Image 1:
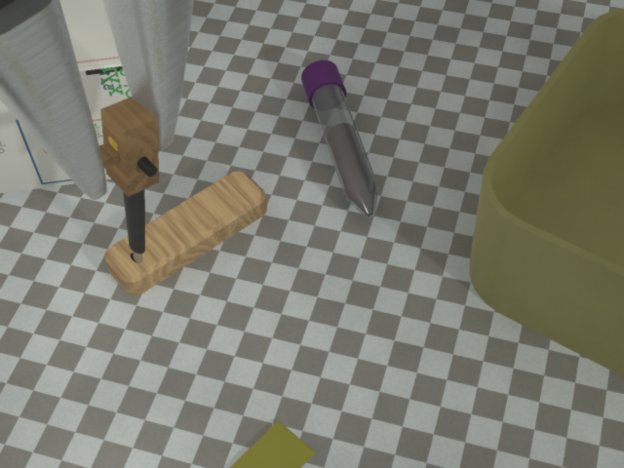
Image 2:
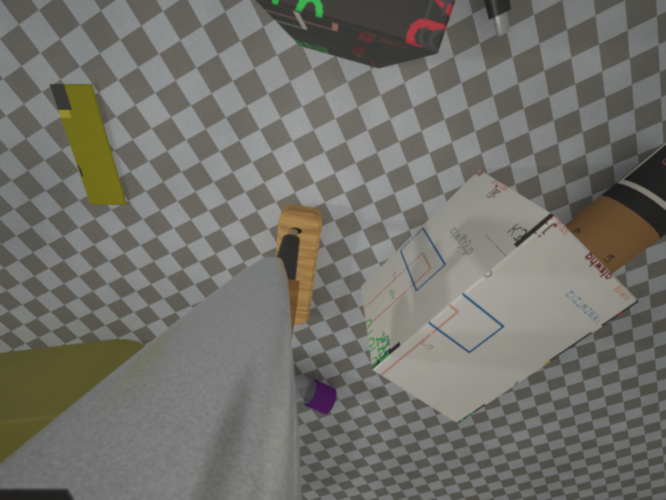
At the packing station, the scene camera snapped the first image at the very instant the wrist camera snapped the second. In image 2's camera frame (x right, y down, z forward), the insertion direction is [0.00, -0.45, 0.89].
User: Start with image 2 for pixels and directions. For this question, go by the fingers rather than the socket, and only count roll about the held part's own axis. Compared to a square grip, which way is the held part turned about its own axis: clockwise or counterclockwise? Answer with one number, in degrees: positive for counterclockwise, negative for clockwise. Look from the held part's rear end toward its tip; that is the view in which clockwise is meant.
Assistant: -8
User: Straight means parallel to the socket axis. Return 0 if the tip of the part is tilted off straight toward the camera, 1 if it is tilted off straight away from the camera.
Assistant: 0
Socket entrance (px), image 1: [136, 257]
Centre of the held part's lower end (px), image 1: [137, 258]
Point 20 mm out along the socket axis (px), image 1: [124, 220]
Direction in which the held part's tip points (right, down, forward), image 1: [-0.09, 0.69, 0.72]
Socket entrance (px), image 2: [295, 230]
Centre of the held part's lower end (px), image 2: [293, 230]
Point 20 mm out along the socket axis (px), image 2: [290, 252]
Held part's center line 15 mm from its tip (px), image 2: [288, 251]
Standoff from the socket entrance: 0.000 m
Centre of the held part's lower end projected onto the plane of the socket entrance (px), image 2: [293, 230]
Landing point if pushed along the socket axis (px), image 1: [138, 259]
